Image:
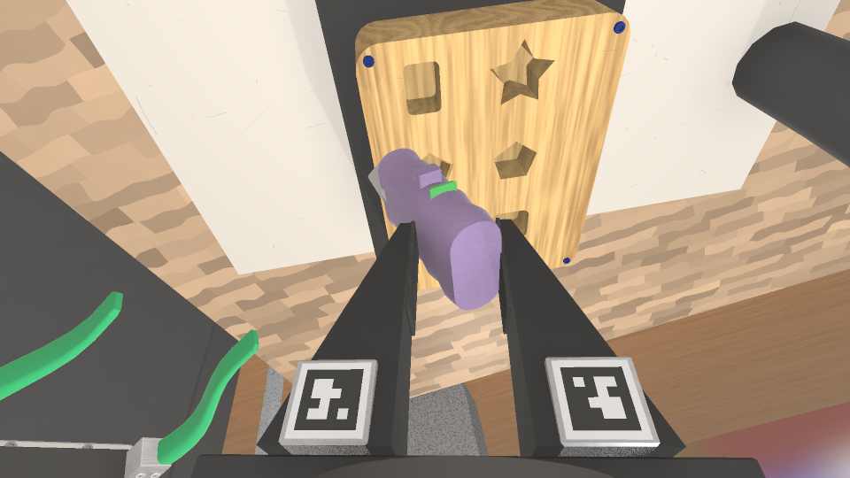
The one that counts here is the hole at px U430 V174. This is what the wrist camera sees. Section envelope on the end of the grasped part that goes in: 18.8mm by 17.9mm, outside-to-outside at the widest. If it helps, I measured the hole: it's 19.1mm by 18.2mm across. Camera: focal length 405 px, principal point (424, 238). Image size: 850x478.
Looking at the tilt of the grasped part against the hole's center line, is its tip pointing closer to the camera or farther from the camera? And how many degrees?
7 deg farther

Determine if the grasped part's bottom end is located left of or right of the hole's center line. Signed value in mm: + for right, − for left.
-17

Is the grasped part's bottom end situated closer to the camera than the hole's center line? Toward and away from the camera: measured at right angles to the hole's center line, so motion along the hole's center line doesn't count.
Yes

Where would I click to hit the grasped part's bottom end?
(389, 174)

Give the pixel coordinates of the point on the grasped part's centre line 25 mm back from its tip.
(413, 200)

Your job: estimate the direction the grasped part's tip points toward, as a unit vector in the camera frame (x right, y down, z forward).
[-0.41, -0.49, 0.77]

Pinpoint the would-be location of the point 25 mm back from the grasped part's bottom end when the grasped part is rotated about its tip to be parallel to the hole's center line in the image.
(394, 213)

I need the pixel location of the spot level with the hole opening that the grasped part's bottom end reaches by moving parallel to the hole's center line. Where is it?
(386, 152)
